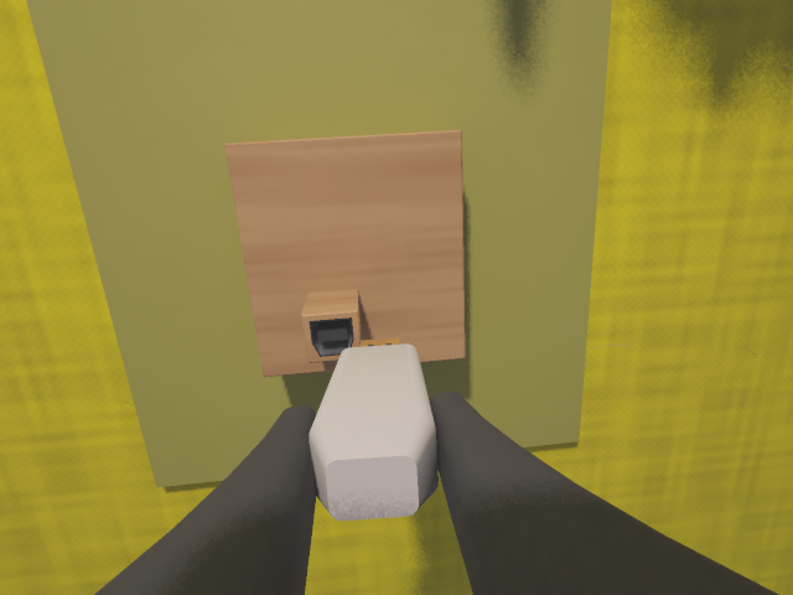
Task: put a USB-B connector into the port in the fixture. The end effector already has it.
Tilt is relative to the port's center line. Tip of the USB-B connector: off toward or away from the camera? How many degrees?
Away, 8°

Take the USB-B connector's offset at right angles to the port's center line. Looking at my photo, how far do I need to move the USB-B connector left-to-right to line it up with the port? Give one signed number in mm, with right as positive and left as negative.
-10.4 mm

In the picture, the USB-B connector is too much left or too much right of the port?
Too much right

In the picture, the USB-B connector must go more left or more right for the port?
More left

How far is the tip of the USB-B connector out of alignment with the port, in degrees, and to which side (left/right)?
4 degrees, right

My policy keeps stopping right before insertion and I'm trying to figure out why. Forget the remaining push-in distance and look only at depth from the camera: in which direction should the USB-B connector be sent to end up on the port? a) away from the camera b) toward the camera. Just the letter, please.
b

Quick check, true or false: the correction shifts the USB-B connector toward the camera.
True

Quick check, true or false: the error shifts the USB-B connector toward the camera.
False
